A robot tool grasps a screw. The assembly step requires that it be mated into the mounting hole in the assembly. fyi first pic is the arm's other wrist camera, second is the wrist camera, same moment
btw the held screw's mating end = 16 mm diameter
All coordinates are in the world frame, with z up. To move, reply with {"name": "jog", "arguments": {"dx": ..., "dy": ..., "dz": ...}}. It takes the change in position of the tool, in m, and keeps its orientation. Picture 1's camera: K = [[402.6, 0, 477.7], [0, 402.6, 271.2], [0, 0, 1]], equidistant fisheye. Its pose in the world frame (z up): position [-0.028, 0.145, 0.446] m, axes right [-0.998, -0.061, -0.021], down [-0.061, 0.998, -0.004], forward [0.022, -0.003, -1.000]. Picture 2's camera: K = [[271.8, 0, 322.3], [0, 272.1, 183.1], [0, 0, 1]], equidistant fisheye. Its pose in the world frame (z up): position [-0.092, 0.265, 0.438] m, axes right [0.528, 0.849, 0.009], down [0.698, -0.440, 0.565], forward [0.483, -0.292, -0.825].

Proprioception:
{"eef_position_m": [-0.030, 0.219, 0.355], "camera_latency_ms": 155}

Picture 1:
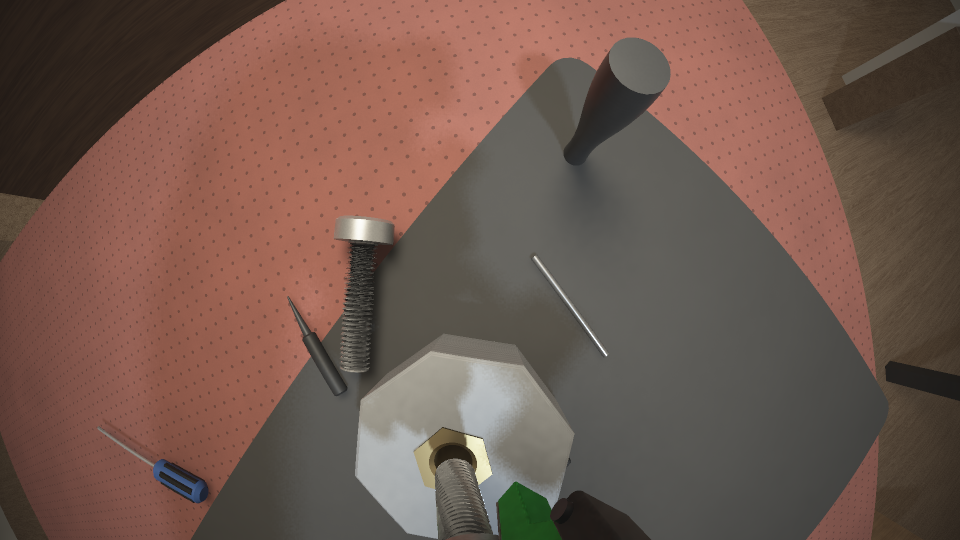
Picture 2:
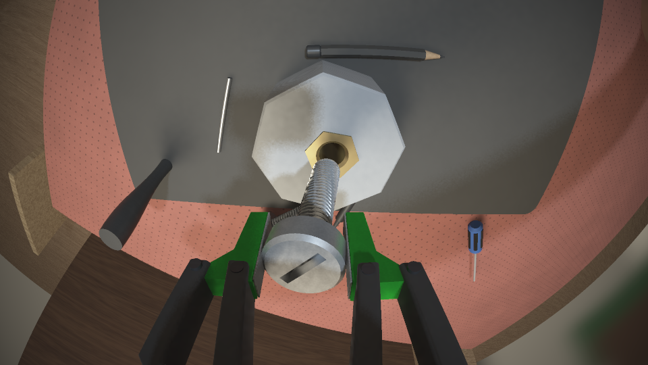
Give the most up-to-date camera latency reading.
155 ms
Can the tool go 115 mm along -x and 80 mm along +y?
{"name": "jog", "arguments": {"dx": -0.115, "dy": 0.080, "dz": 0.000}}
